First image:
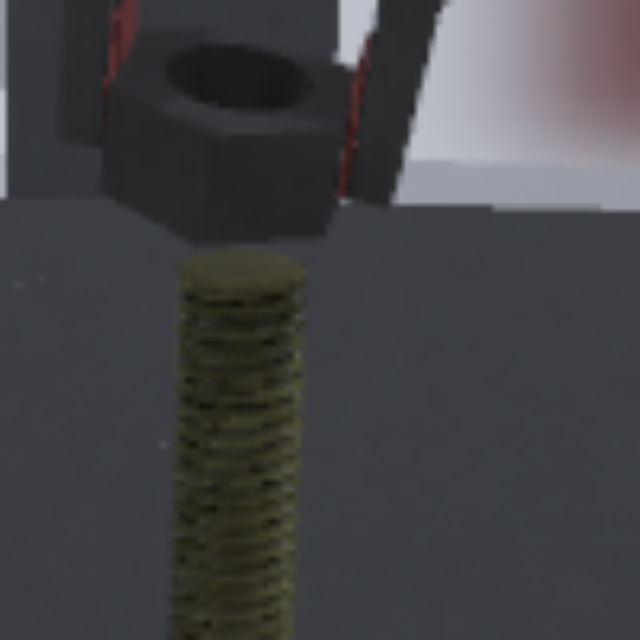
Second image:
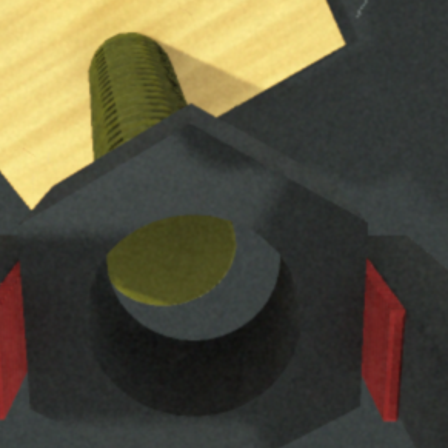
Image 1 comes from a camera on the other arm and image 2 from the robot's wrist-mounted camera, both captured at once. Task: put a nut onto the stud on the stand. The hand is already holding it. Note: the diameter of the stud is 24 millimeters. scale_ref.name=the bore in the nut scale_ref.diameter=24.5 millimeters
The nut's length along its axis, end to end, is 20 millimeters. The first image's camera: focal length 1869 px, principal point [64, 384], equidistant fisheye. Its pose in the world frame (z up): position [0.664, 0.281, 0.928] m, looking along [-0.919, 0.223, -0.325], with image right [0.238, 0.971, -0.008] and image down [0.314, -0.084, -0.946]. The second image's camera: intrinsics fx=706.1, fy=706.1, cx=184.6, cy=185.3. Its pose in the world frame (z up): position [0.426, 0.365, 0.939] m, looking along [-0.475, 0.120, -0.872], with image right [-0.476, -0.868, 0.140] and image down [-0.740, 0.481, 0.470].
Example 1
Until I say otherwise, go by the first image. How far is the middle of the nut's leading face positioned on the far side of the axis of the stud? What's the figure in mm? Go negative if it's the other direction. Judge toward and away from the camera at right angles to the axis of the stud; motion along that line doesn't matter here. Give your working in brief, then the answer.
The first image: leading end at [225, 184], stud at [241, 266]
The second image: leading end at [193, 260], stud at [169, 253]
Let g be the gap along the axis, d the offset away from the first image's camera, and s the offset to the right in the first image
s ≈ -3.0 mm
In the first image it looks 13.9 mm out along the axis: 0.96 g + 0.26 d = 13.9
In the second image it looks 1.7 mm out along the axis: 0.56 g + 0.83 d = 1.7
Solving: g = 17.0 mm, d = -9.4 mm
Answer: -9.4

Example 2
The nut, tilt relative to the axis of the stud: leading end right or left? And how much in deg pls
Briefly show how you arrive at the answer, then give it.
Leading end at [225, 184]
20 mm back along its center line: [238, 79]
If it were straight, that would be at [226, 67]
The difference has a component of 12.0 px right
At about 6.03 px/mm, that's 12.0 / 6.03 = 2.0 mm
Its tail end leans asin(2.0 / 20) = 6° that way, so its leading end points left
Answer: 6° left

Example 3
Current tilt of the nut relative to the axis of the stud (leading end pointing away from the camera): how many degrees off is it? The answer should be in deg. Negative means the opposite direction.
+17
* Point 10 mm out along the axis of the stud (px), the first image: [242, 211]
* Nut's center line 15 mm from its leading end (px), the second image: [193, 300]
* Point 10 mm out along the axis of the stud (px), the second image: [177, 288]
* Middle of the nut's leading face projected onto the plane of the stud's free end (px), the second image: [177, 201]
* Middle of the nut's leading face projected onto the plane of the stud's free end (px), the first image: [223, 280]
